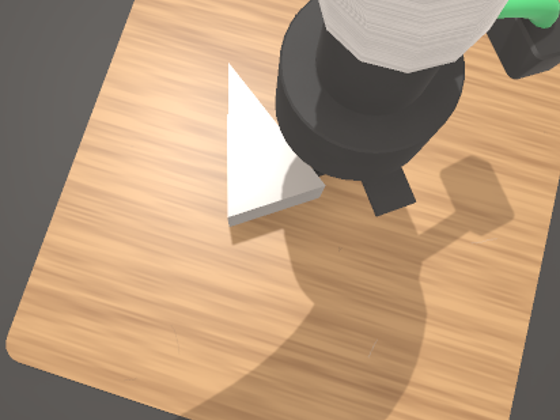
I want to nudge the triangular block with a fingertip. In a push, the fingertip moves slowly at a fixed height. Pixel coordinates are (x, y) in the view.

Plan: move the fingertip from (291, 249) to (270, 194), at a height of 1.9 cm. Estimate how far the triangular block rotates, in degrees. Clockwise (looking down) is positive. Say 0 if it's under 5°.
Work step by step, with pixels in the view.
In the view, it goes mostly up.
The center of mass is at (259, 161).
The push's line passes through the center of mass.
Pushing up, through the center of mass, slides it with almost no turn.
Answer: 0
